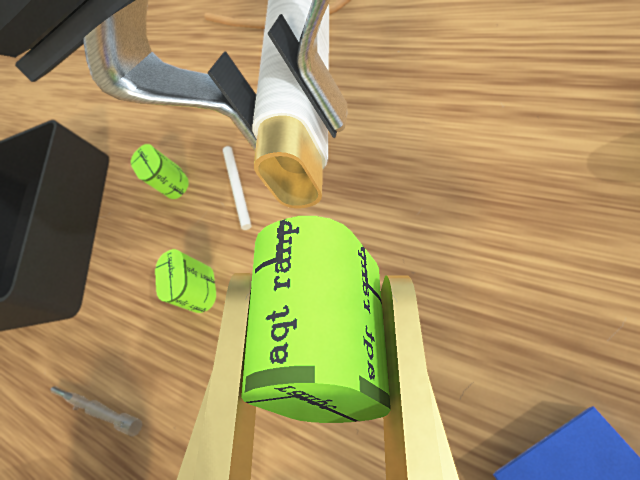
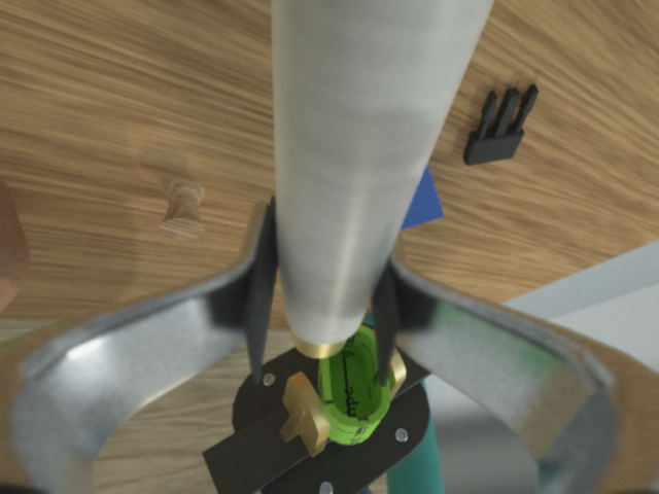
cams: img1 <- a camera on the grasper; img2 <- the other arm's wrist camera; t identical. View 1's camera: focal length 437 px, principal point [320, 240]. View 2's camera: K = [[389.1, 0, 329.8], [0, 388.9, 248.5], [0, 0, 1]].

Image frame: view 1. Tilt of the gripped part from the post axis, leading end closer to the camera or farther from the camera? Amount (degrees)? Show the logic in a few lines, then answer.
If it were straight, the gripped part would be seen about 62° from end-on
It's seen about 60° from end-on
Its back end leans 62 - 60 = 2° closer to the camera, so its leading end points farther from the camera
Answer: 2 deg farther
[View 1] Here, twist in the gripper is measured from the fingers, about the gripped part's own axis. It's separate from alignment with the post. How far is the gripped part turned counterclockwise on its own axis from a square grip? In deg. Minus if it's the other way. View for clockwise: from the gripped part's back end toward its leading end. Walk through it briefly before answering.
Across its leading end, its midline runs from [279, 268] to [364, 246]
Square in the fingers, that would run from [272, 257] to [367, 257]
So it's rolled about 27° counterclockwise
Answer: 27
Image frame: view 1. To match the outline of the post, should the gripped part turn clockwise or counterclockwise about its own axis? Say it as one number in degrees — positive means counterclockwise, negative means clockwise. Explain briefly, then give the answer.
Across its leading end, its midline runs from [279, 268] to [364, 246]
Matched to the post, that would run from [277, 265] to [366, 249]
So it's rolled about 7° counterclockwise
Answer: -7
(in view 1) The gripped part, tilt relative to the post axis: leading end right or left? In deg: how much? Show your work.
Leading end at [320, 257]
20 mm back along its center line: [320, 359]
If it were straight, that would be at [318, 361]
The difference has a component of 2.1 px right
At about 5.85 px/mm, that's 2.1 / 5.85 = 0.4 mm
Its back end leans asin(0.4 / 20) = 1° that way, so its leading end points left
Answer: 1 deg left
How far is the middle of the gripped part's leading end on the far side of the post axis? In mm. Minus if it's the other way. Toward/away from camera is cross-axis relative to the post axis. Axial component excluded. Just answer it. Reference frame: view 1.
-12.4
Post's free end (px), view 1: [289, 182]
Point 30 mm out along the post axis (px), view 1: [282, 294]
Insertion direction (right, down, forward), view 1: [0.02, -0.87, 0.50]
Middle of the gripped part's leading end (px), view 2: [354, 371]
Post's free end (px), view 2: [314, 308]
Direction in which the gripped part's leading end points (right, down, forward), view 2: [0.06, -0.58, -0.81]
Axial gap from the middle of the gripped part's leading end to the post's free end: 27.2 mm
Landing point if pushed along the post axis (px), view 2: [372, 335]
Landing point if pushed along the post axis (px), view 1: [322, 150]
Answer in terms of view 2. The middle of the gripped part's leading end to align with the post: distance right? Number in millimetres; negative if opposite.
-14.3
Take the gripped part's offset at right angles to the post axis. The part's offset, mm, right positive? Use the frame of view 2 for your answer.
14.3 mm
